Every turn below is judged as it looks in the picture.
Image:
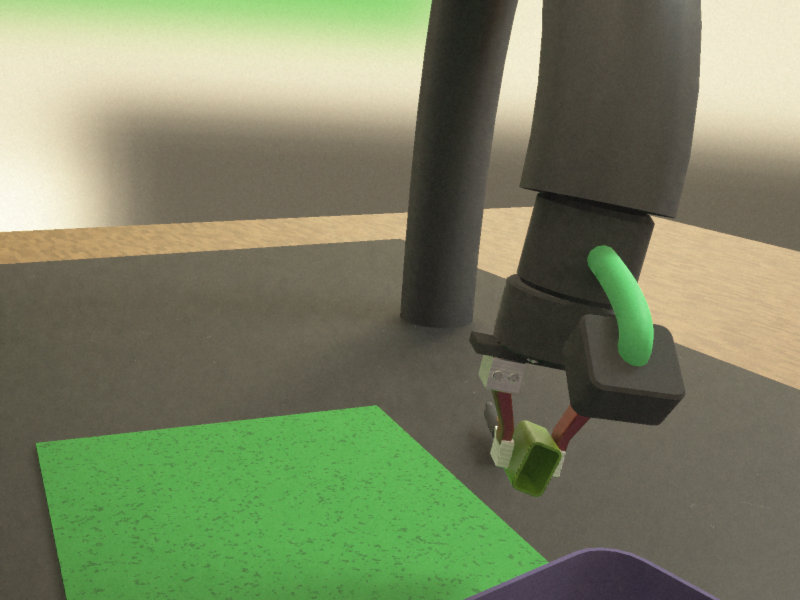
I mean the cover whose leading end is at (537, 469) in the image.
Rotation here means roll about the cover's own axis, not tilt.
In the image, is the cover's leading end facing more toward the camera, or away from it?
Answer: Toward

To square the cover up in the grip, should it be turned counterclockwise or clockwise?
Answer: Counterclockwise

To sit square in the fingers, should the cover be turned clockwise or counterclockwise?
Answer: Counterclockwise
